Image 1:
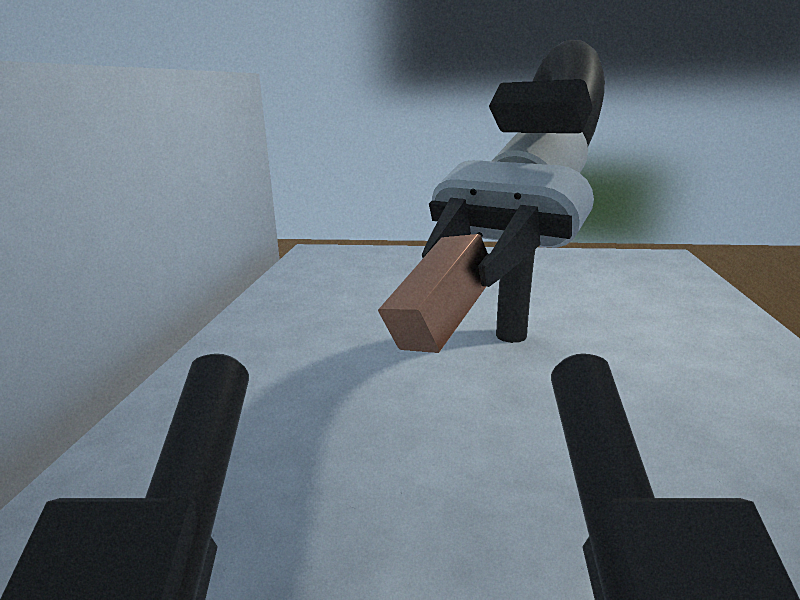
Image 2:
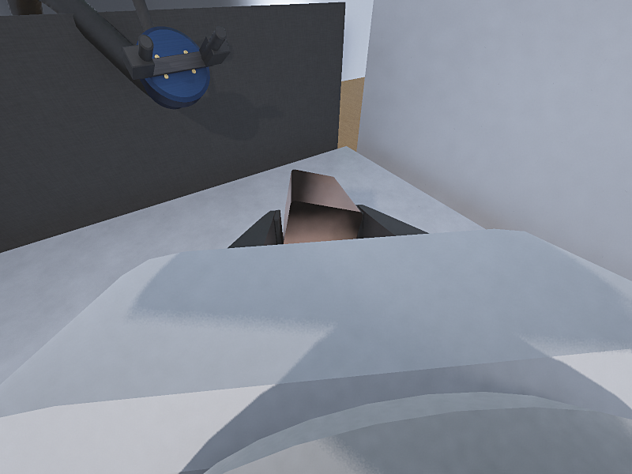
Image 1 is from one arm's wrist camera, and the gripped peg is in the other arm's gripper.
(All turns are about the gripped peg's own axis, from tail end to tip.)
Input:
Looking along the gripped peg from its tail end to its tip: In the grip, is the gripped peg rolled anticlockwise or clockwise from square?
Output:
clockwise
